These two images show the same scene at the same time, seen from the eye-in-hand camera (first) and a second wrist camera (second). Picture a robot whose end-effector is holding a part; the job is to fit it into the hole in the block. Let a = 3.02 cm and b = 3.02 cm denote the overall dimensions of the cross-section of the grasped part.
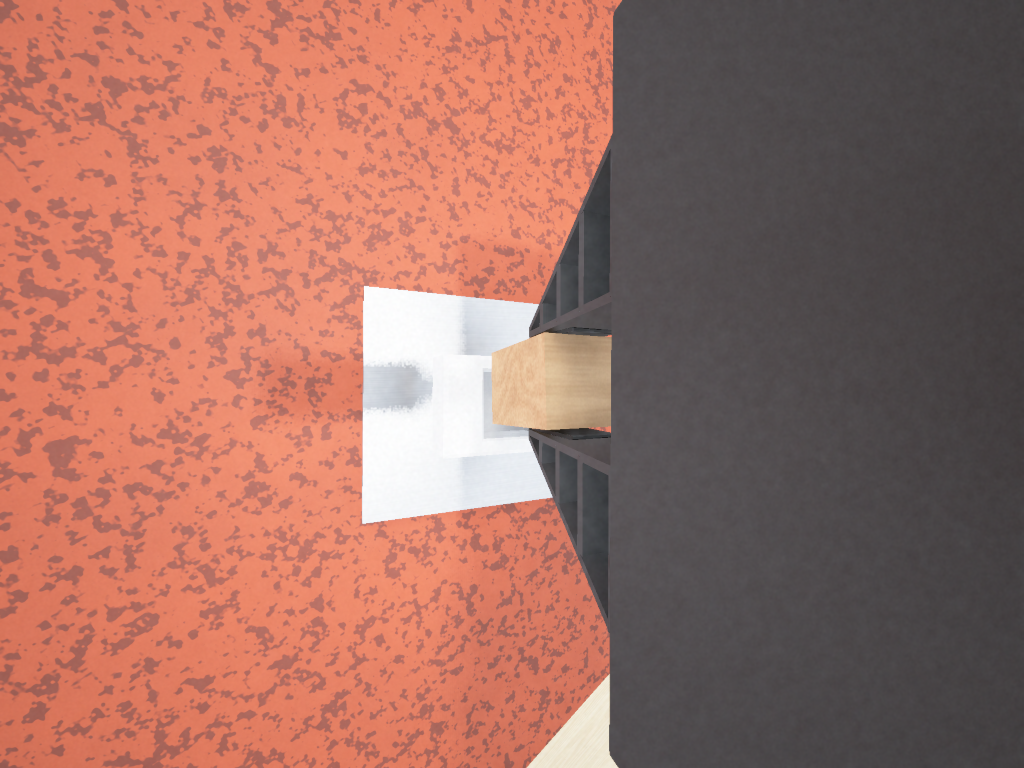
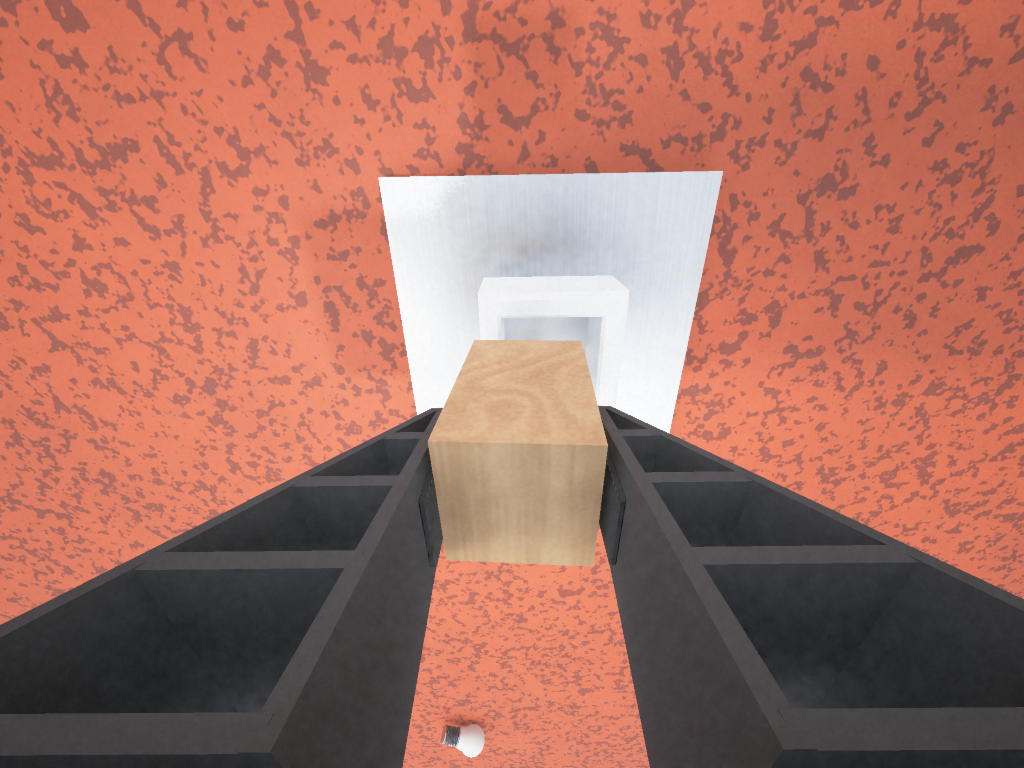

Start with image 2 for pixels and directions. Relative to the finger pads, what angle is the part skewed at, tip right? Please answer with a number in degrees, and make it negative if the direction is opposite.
4

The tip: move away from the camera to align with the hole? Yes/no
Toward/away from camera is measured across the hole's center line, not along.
no

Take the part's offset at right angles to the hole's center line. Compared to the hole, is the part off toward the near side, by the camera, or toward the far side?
Toward the far side, 0.7 mm.

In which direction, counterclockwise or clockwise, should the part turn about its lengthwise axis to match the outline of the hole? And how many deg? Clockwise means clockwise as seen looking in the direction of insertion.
0°
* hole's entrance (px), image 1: (515, 404)
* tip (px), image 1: (523, 388)
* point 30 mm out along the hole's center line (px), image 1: (545, 408)
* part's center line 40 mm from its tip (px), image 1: (572, 382)
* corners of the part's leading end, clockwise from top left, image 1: (491, 353), (552, 355), (554, 421), (492, 423)
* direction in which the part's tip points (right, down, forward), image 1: [-0.41, 0.06, 0.91]
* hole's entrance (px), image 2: (550, 365)
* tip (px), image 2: (527, 387)
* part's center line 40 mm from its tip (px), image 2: (520, 479)
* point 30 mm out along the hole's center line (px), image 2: (559, 413)
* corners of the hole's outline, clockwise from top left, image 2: (500, 319), (602, 317), (594, 405), (503, 407)
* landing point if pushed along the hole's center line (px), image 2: (526, 369)
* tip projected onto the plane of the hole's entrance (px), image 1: (512, 387)
